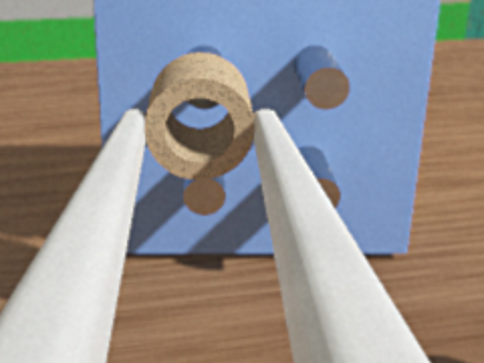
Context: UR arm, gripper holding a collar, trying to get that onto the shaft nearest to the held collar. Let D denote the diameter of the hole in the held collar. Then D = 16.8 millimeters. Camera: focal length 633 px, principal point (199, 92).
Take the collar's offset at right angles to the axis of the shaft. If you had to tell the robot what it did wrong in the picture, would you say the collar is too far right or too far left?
I'd say it's too far left.
